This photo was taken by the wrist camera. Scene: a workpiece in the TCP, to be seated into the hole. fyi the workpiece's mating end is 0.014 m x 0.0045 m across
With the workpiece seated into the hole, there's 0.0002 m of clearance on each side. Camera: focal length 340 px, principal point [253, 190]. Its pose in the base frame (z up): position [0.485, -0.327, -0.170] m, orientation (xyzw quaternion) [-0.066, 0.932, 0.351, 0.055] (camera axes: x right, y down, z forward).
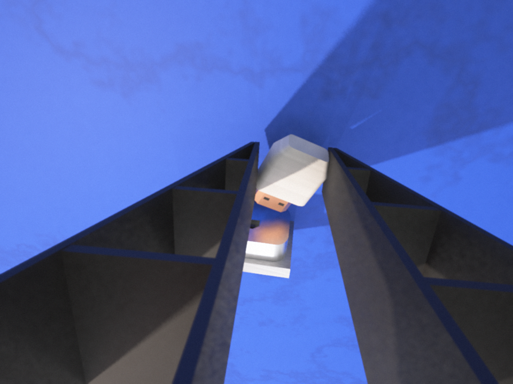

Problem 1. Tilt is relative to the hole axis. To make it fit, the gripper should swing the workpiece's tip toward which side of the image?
Right
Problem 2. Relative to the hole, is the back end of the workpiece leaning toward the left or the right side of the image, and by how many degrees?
Toward the right side, 21 degrees
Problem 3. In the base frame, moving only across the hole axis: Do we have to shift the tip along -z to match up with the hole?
No
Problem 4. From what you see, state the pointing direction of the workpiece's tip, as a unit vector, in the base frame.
[0.32, 0.95, -0.03]
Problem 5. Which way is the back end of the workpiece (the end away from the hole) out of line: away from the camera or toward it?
Toward it
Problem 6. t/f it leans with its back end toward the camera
true
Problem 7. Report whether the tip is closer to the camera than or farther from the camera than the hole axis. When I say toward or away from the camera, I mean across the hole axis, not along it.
Farther
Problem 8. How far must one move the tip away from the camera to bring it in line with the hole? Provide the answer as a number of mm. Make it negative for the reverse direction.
-4.1
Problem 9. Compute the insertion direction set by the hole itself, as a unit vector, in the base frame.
[-0.05, 1.00, 0.00]
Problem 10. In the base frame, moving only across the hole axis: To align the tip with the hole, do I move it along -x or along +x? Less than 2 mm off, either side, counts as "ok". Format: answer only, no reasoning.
+x
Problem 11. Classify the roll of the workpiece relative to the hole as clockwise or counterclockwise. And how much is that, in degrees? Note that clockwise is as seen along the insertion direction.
3° counterclockwise
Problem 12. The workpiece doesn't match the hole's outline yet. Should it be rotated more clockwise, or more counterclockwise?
It should be rotated more clockwise.
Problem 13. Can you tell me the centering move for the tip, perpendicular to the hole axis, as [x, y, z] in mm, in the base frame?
[10.2, 0.5, 5.2]
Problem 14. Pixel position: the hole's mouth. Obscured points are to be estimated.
[241, 222]
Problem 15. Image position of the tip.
[269, 204]
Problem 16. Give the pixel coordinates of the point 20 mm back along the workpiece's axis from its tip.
[293, 169]
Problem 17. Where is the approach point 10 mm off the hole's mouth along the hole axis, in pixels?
[241, 204]
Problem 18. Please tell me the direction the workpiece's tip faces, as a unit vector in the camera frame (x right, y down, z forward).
[-0.39, 0.63, 0.67]
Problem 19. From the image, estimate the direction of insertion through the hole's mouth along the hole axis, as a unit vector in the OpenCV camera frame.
[-0.03, 0.75, 0.66]
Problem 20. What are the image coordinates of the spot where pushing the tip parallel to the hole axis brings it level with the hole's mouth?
[268, 216]
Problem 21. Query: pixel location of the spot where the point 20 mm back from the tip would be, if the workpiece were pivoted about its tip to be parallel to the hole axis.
[273, 162]
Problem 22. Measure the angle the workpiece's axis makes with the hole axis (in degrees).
22
